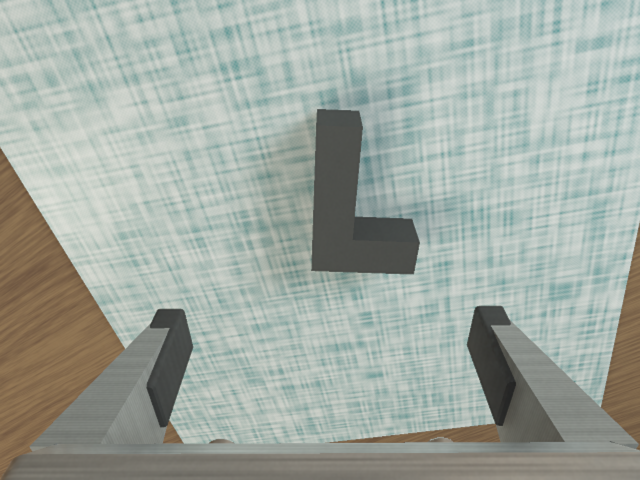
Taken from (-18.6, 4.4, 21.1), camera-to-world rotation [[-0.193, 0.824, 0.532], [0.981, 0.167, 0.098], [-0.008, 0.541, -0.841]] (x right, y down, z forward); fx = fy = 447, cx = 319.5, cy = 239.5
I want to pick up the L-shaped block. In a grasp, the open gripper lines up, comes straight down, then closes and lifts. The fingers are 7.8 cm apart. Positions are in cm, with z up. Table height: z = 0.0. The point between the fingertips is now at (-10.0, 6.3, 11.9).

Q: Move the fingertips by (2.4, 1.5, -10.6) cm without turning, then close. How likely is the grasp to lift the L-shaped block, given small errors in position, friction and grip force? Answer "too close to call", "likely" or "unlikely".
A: likely

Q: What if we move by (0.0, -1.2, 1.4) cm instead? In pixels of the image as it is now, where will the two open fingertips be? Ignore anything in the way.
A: (127, 360) and (439, 357)

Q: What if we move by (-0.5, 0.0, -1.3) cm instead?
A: (201, 285) and (464, 282)

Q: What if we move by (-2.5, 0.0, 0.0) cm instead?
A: (193, 256) and (508, 252)

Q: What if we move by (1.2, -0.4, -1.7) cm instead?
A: (189, 315) and (430, 313)

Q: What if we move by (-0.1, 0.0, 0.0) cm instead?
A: (189, 325) and (471, 322)

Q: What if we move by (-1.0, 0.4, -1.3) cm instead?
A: (217, 276) and (484, 273)

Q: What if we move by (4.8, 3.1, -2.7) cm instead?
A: (281, 379) and (480, 378)

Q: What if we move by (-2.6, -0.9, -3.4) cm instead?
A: (191, 188) and (443, 184)
